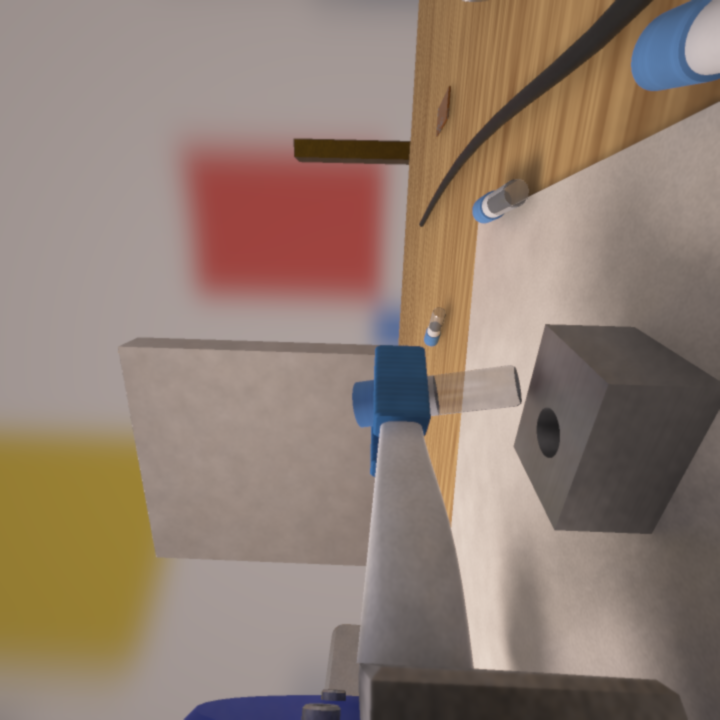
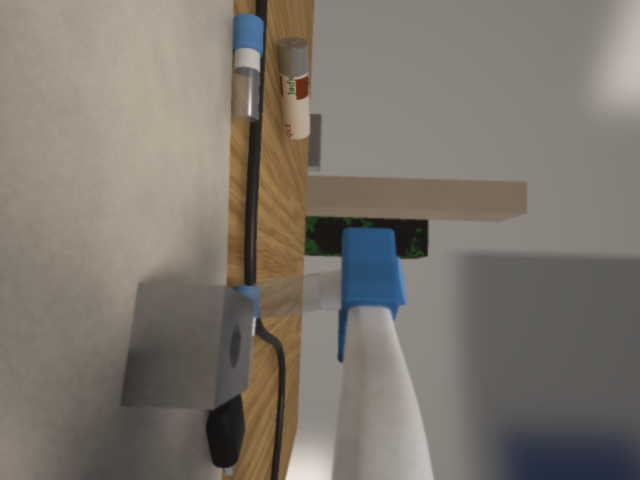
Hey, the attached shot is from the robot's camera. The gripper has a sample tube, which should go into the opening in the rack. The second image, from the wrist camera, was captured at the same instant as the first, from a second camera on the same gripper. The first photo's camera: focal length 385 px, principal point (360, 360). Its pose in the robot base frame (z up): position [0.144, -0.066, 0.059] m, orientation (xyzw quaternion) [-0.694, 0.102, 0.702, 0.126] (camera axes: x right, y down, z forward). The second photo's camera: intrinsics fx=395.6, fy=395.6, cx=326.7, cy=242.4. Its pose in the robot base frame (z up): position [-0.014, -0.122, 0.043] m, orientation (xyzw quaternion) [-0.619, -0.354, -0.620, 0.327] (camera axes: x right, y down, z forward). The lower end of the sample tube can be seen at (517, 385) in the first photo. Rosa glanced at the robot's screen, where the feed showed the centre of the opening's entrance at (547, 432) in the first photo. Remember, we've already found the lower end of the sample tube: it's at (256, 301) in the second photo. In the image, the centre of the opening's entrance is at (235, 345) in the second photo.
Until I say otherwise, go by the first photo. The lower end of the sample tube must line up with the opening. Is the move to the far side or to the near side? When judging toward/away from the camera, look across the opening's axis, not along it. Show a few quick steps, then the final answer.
The first photo: tip at (517, 385), opening at (547, 432)
The second photo: tip at (256, 301), opening at (235, 345)
Let g be the gap along the axis, d the offset away from the first photo's camera, and s the offset downward in the first photo
s ≈ -10.3 mm
In the first photo it looks 5.9 mm out along the axis: 0.91 g + 0.42 d + 0.03 s = 5.9
In the second photo it looks -11.8 mm across the axis (down is positive): -0.82 d + 0.58 s = -11.8
Solving: g = 3.5 mm, d = 7.1 mm
So: near side
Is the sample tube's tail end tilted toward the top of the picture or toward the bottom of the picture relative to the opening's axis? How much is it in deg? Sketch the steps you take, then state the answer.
Tip at (517, 385)
30 mm back along its center line: (393, 400)
If it were straight, that would be at (390, 380)
The difference has a component of 18.5 px toward the bottom of the picture
At about 4.07 px/mm, that's 18.5 / 4.07 = 4.5 mm
Its tail end leans asin(4.5 / 30) = 9° that way, so its tip points toward the top of the picture
So: down, 9°
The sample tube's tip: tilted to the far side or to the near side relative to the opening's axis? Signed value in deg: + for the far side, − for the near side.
-16
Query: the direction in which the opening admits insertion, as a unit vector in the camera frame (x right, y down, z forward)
[1.00, 0.03, -0.02]
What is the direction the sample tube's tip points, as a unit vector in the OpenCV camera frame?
[0.95, -0.15, -0.26]
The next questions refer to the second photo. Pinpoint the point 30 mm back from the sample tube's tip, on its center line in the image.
(365, 285)
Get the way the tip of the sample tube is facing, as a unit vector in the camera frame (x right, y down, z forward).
[-0.95, 0.17, 0.25]
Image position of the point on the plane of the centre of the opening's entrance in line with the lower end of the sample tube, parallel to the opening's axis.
(243, 300)
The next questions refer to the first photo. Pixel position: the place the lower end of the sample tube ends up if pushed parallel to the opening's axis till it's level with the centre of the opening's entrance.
(532, 385)
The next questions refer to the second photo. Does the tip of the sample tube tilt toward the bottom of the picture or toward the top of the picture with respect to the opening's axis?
down
